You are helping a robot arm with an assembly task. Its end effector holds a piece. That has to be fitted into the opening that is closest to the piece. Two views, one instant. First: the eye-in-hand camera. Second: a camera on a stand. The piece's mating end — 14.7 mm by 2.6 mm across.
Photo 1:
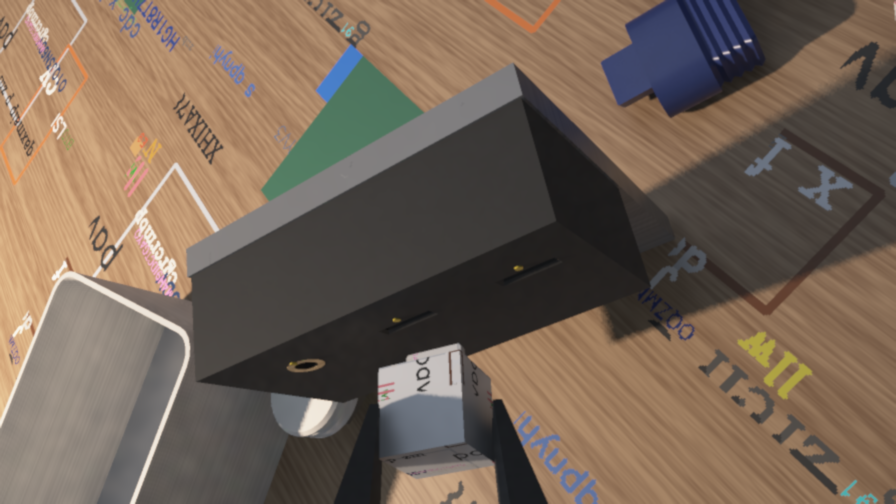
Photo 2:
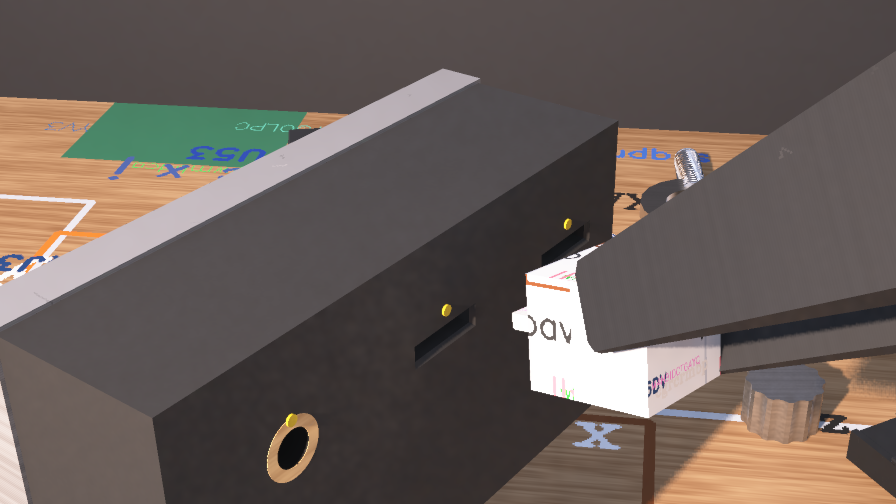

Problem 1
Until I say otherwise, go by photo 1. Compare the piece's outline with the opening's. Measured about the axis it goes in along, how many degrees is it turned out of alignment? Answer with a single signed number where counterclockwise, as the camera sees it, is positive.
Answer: -9.6 degrees

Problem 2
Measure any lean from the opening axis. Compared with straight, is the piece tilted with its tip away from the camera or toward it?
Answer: It's tilted with its tip away from the camera.

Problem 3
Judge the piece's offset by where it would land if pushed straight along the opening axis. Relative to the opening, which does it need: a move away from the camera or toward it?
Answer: away

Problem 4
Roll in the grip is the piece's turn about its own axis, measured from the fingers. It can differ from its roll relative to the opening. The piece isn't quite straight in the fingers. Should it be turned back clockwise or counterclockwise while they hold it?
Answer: It should be turned back clockwise, 25.0 degrees.

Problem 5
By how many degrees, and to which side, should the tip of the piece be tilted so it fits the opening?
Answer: 8.1° to the left

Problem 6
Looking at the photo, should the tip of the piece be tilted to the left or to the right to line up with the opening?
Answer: To the left.

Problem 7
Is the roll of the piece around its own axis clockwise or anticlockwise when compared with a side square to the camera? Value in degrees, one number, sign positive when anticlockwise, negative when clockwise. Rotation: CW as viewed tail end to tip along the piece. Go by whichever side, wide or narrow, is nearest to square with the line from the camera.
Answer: 24.9
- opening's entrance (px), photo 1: (408, 322)
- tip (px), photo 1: (435, 351)
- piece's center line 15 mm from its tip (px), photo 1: (437, 409)
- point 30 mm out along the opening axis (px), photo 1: (427, 435)
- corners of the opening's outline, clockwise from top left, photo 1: (382, 331), (427, 312), (434, 314), (389, 333)
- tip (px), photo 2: (539, 308)
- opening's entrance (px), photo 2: (446, 335)
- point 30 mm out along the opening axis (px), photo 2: (602, 399)
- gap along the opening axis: 0.0119 m
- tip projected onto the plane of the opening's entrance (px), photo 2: (479, 286)
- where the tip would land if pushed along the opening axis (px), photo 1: (426, 306)
